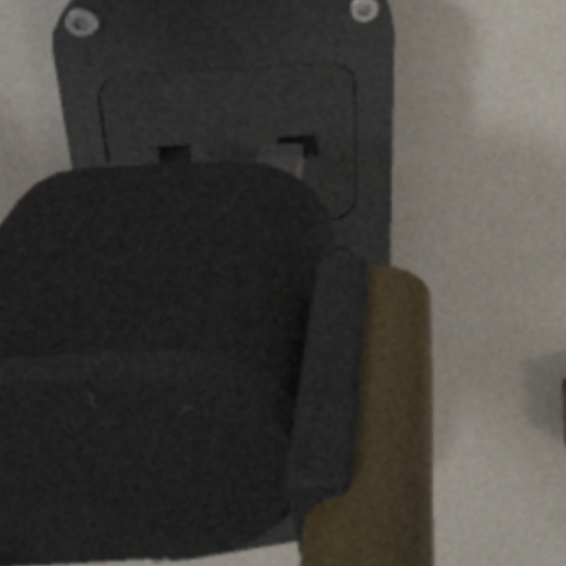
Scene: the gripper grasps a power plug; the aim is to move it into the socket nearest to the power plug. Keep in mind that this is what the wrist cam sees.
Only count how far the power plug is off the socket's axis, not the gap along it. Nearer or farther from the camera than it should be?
nearer

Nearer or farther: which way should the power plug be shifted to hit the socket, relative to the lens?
Farther

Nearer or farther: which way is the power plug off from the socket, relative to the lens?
Nearer

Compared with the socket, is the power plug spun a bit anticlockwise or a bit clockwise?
anticlockwise

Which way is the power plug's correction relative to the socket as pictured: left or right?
Right

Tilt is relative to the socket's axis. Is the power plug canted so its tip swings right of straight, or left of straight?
Right

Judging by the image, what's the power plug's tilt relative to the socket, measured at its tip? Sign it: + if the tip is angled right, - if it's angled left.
8°

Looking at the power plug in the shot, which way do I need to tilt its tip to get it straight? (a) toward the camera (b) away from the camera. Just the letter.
a

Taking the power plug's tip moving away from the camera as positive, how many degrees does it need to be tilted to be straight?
-2°
